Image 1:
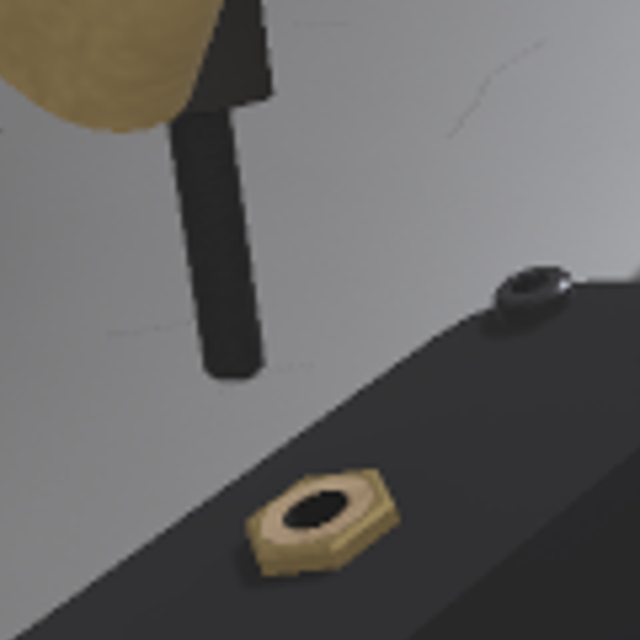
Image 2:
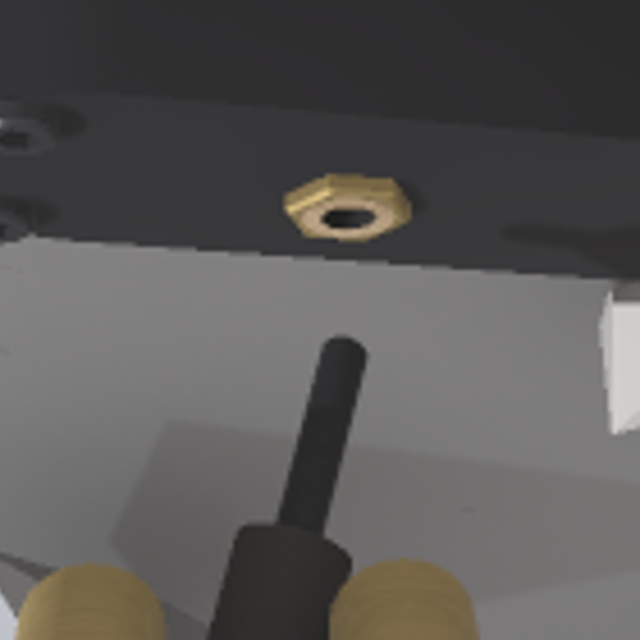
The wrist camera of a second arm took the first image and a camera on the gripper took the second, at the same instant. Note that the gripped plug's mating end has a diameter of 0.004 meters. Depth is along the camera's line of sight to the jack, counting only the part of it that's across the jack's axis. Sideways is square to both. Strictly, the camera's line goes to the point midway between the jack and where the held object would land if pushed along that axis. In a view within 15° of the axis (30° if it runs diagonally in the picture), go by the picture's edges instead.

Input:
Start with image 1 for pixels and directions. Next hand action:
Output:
Tilt the gripped plug's rear end 15° left and 6° towards the camera, pivoting on its leading end. Shift the gripped plug 0.0013 m right and 0.0020 m towards the camera. Then push it straight in.
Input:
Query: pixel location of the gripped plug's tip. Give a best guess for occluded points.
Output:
(236, 375)
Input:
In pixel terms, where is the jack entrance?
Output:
(316, 510)
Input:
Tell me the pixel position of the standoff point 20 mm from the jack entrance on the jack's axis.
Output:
(202, 248)
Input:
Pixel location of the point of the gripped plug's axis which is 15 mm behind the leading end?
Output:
(203, 147)
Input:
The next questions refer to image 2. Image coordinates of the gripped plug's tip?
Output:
(347, 344)
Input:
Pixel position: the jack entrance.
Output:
(348, 218)
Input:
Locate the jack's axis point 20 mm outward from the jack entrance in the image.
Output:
(356, 448)
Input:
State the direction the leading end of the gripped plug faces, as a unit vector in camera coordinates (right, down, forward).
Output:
[0.24, -0.76, 0.60]
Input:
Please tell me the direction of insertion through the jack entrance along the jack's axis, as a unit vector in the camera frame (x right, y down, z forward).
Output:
[-0.02, -0.84, 0.54]
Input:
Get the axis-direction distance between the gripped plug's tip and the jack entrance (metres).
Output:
0.0104 m
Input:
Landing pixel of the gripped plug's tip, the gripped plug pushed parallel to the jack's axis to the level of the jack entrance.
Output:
(343, 229)
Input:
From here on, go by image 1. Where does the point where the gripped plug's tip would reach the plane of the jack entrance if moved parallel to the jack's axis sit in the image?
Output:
(293, 505)
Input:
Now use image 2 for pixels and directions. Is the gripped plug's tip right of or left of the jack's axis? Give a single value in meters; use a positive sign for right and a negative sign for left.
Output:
-0.0005
